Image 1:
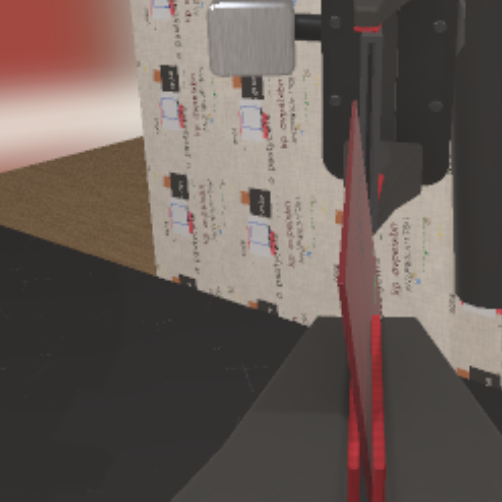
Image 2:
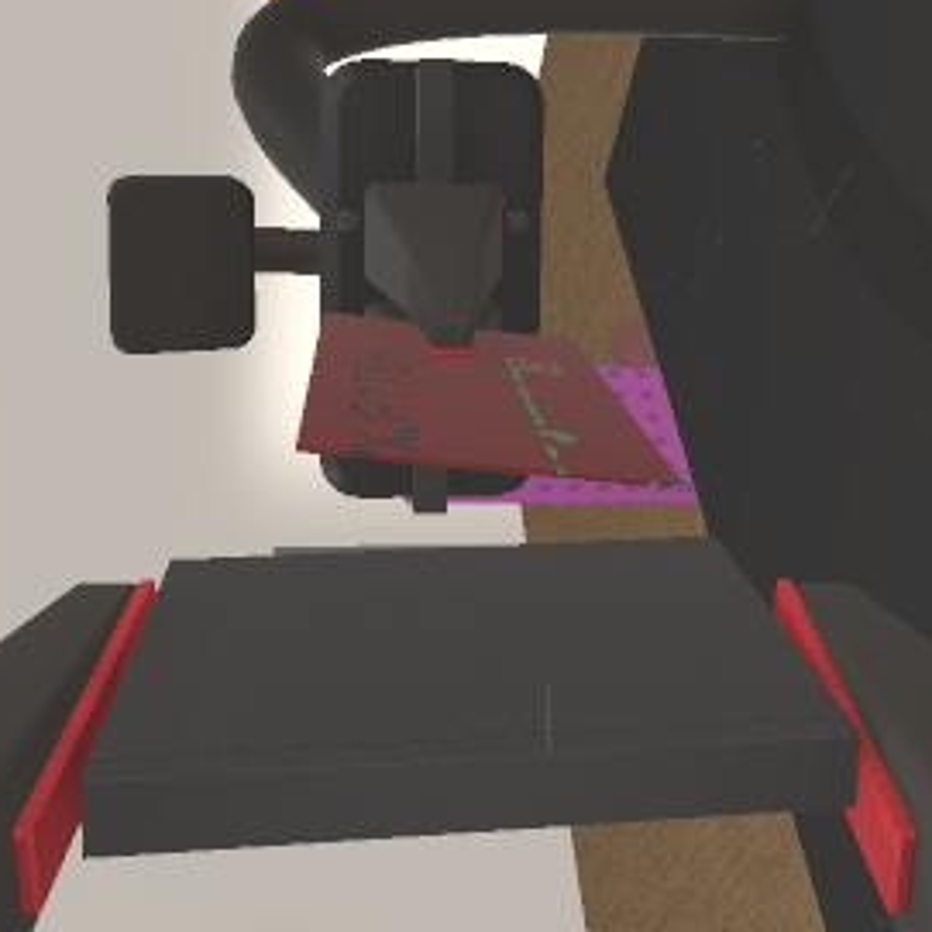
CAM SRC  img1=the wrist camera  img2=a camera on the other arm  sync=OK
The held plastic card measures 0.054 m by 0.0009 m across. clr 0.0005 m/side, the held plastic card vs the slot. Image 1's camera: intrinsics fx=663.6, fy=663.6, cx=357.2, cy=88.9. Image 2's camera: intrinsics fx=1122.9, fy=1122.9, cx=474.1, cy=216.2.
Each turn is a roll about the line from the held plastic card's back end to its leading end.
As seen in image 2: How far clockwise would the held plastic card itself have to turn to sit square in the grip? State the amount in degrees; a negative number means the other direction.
-7
